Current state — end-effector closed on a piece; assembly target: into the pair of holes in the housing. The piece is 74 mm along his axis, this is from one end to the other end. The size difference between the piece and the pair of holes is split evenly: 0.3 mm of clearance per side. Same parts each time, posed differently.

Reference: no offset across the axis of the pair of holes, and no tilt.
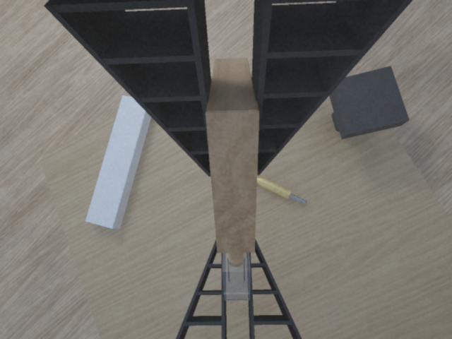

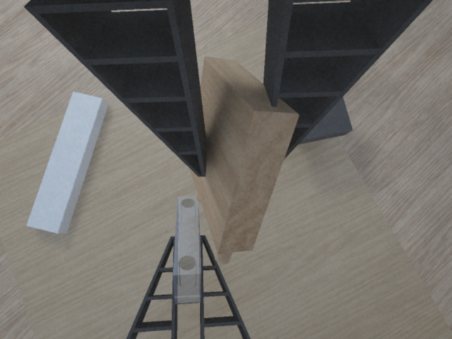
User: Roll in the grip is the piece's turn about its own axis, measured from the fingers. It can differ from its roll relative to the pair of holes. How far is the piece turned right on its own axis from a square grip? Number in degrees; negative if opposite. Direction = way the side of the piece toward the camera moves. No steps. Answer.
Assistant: +17
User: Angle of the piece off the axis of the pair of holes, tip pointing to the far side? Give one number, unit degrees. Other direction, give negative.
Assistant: 0
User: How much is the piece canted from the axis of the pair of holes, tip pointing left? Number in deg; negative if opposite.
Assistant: +7
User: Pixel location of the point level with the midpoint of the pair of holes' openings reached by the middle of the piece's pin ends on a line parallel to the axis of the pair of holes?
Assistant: (210, 230)

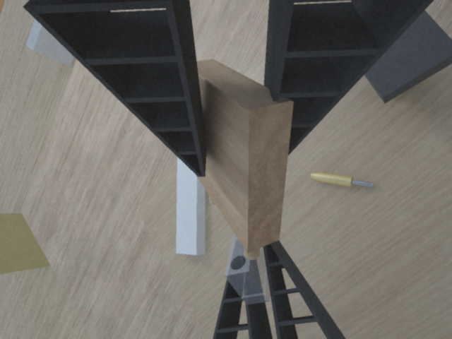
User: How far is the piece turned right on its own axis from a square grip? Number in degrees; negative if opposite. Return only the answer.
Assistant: +26
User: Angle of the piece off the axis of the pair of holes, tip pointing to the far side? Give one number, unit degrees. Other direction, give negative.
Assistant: +15
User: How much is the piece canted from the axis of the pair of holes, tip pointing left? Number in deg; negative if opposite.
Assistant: +22
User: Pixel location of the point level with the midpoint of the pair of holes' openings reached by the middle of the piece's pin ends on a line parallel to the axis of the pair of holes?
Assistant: (238, 234)

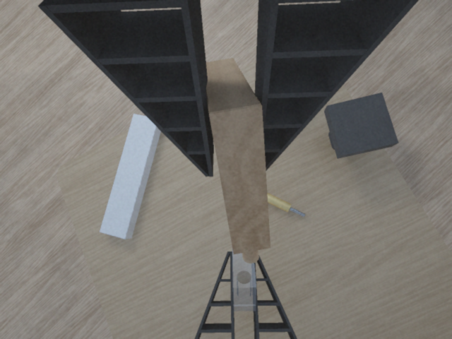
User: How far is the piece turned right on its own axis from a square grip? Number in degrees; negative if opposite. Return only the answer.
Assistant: +7
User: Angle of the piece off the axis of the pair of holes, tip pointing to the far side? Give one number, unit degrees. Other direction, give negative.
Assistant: 0
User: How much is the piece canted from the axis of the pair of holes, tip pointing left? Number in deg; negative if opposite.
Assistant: -5
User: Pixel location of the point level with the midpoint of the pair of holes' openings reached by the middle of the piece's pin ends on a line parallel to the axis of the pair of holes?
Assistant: (243, 260)
